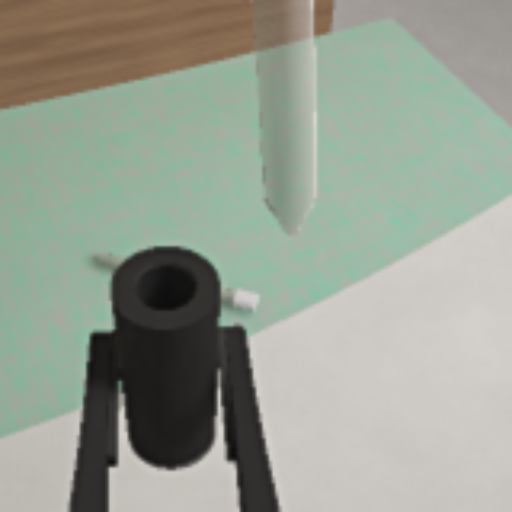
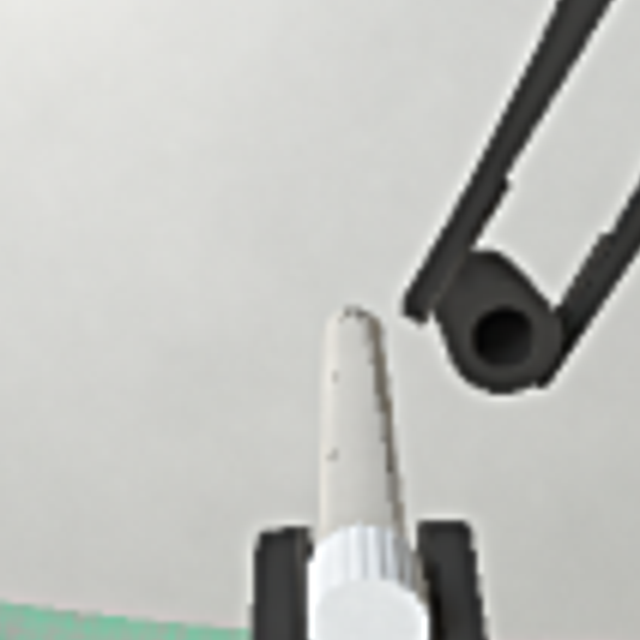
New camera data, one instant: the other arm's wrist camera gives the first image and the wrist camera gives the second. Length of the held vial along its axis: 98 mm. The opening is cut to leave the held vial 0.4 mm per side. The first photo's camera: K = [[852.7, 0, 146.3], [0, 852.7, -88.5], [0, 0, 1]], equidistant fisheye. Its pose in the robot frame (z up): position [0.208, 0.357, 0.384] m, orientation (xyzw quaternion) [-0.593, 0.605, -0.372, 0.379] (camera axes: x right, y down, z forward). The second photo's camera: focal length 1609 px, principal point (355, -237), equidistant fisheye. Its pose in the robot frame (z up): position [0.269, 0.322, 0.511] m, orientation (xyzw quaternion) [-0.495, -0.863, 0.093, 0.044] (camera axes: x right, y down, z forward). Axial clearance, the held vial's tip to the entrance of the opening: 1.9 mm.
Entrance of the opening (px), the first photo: (165, 286)
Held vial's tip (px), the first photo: (291, 231)
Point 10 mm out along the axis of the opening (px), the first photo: (163, 243)
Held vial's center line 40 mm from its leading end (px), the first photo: (282, 9)
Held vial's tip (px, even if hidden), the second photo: (352, 321)
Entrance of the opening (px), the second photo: (504, 338)
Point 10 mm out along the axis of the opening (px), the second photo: (511, 350)
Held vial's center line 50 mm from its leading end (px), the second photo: (358, 441)
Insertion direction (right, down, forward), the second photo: [0.00, 0.19, 0.98]
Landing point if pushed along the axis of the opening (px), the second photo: (352, 319)
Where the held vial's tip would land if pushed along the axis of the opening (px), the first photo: (290, 239)
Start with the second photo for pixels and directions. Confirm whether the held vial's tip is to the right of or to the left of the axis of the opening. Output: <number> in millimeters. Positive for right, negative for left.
-21.6
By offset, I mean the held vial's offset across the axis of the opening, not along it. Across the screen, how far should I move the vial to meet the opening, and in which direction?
21.6 mm to the right
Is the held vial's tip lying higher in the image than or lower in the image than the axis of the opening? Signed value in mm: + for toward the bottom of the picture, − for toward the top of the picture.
-3.1
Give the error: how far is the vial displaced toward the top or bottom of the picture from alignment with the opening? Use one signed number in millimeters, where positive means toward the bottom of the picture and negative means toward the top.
-3.1 mm
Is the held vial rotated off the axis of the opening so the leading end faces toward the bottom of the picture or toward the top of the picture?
Up
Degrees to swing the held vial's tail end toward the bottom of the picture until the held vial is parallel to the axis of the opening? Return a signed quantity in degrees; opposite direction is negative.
-6.9
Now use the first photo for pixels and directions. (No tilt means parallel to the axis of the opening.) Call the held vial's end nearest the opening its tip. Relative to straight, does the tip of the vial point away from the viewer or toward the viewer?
toward
